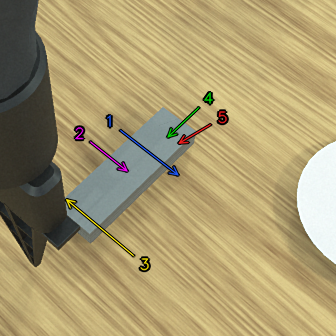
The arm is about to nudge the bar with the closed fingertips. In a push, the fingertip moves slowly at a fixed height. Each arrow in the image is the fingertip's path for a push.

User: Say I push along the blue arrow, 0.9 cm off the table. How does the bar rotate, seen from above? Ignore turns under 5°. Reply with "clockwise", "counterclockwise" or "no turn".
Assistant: clockwise
